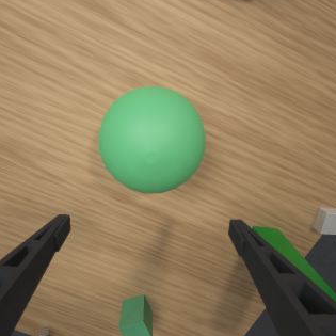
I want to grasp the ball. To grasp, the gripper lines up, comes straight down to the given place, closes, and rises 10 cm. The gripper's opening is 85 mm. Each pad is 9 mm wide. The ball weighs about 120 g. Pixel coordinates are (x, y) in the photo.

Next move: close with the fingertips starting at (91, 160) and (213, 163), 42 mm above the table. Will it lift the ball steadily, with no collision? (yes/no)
yes
